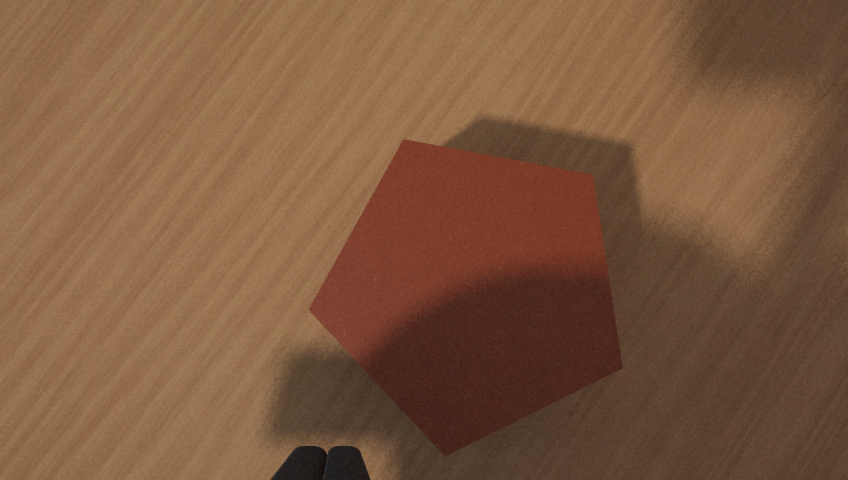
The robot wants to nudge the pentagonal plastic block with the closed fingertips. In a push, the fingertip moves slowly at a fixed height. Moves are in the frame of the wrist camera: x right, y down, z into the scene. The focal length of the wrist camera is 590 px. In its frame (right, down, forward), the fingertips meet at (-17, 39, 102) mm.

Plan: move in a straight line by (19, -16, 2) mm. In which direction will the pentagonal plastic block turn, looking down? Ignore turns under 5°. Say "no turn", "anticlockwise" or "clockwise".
anticlockwise
